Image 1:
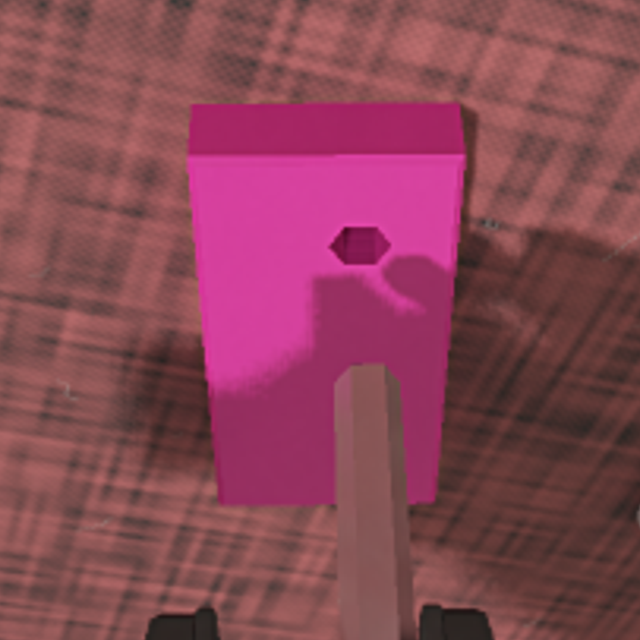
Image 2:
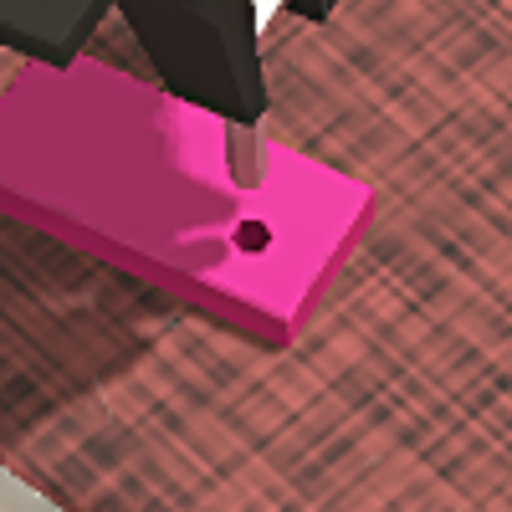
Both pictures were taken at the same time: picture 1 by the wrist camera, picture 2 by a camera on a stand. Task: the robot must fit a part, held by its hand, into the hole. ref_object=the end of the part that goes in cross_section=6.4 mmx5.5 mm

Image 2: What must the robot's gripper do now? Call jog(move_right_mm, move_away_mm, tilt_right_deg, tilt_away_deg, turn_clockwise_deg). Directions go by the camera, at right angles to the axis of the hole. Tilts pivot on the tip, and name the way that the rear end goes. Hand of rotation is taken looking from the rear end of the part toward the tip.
jog(0.0, 0.1, 0, 0, 0)
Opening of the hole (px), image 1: (360, 246)
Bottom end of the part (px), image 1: (366, 380)
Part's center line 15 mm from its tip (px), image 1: (372, 513)
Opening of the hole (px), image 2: (251, 236)
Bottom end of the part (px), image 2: (248, 174)
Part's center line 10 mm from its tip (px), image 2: (245, 138)
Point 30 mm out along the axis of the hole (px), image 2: (245, 131)
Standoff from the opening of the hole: 18.1 mm
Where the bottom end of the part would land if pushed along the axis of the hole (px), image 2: (252, 237)
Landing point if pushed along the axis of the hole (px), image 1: (361, 245)
